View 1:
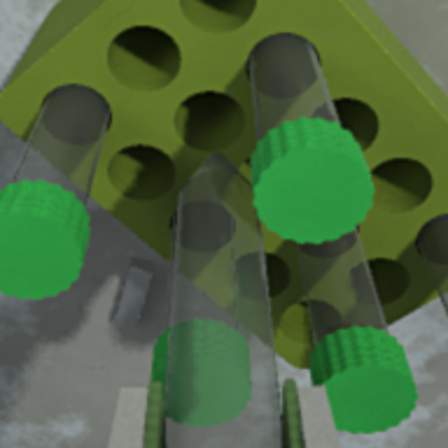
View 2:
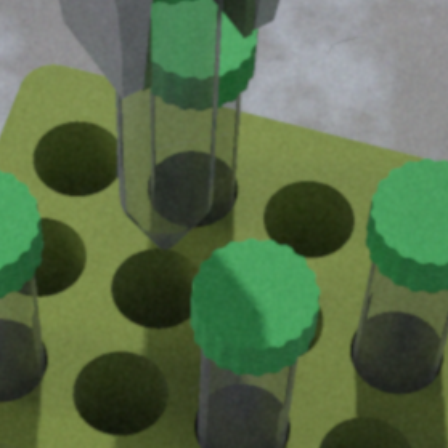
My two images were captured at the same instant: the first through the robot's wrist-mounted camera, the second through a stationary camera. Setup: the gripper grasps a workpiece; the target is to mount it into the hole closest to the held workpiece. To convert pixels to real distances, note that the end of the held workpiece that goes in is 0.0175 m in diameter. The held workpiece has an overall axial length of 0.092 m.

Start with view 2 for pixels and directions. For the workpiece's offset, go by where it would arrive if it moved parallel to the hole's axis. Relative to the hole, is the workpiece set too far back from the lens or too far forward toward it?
Too far back from the lens, 0.9 mm.
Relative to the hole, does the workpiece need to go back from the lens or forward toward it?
Forward toward the lens, 0.9 mm.
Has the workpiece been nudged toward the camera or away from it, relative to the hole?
Away from it
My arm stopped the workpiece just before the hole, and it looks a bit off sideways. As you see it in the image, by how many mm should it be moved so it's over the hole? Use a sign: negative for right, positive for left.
+1.5 mm
